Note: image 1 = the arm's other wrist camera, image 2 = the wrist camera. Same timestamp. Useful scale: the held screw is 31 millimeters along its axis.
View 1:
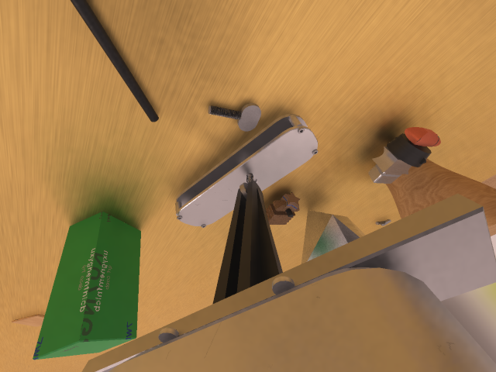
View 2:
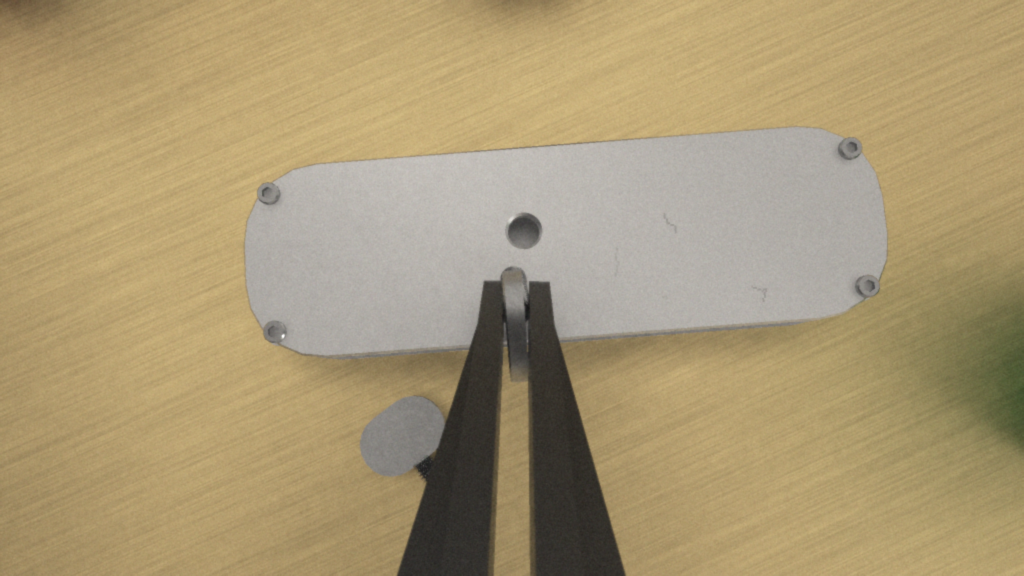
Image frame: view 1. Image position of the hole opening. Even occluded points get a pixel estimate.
[253, 181]
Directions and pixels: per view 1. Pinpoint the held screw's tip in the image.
[249, 175]
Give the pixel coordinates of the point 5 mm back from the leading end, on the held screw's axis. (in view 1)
[250, 179]
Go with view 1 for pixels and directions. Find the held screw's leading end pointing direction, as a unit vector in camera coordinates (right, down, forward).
[-0.02, -0.51, 0.86]
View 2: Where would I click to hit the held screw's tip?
[513, 278]
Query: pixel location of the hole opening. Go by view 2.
[523, 230]
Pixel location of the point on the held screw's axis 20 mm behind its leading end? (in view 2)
[515, 315]
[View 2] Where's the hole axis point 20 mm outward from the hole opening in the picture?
[525, 208]
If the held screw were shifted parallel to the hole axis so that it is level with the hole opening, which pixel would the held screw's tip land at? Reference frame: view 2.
[513, 279]
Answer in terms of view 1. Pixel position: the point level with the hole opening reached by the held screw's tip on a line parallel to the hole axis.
[249, 174]
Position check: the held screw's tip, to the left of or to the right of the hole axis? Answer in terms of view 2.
Left
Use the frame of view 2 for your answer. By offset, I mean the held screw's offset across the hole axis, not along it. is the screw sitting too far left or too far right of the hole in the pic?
too far left
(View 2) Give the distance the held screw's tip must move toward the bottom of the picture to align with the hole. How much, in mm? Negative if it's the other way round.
-9.2
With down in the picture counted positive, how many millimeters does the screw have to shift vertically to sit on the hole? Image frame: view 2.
-9.2 mm
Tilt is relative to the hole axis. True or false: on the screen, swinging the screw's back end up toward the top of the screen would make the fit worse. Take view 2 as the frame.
False
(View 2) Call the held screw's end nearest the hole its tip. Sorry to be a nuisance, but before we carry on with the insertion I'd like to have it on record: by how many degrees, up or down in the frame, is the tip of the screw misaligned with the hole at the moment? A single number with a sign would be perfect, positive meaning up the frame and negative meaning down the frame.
+25°
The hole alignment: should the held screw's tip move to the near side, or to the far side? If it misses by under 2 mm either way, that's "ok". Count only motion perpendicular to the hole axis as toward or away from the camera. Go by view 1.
Far side
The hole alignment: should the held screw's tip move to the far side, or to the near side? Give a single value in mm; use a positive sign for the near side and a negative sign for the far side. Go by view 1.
-9.4
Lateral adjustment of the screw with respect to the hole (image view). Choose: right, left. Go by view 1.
Right
